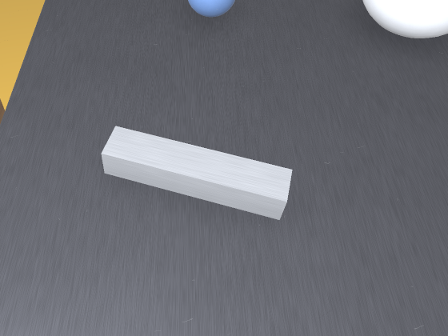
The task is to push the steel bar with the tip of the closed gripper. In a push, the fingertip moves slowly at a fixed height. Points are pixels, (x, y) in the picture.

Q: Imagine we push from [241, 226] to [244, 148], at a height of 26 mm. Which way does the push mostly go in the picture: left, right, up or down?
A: up

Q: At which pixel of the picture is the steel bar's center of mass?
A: [194, 171]

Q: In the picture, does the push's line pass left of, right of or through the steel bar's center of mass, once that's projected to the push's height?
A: Right of it

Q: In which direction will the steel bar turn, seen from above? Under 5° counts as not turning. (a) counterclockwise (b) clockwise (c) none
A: a
